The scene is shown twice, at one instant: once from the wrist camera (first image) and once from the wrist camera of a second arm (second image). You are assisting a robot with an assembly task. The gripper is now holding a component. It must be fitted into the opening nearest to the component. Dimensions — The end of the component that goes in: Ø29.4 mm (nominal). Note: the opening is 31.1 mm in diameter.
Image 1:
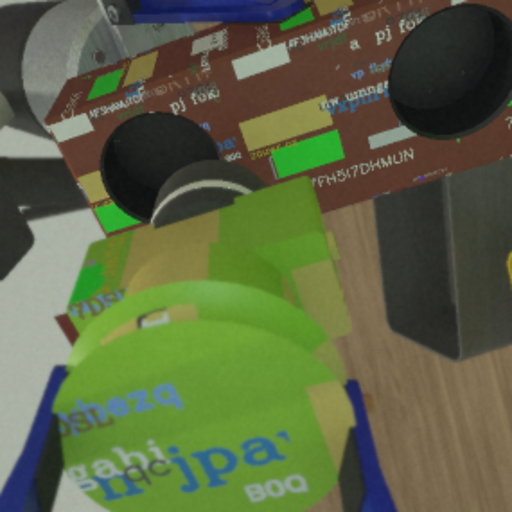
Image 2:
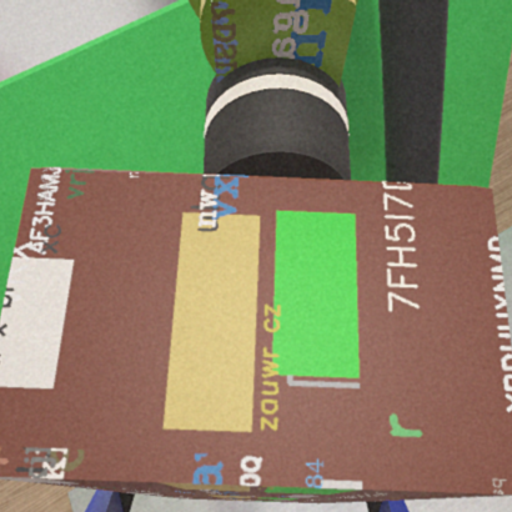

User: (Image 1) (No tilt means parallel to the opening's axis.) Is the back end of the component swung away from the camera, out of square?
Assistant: No

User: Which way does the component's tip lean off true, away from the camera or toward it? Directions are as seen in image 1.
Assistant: Away

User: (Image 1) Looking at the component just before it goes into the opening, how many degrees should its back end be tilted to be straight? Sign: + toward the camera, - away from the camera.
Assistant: -2°

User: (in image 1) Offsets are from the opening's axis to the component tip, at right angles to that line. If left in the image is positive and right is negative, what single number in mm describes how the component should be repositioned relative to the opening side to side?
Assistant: +14 mm

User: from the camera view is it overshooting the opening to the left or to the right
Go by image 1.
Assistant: to the right
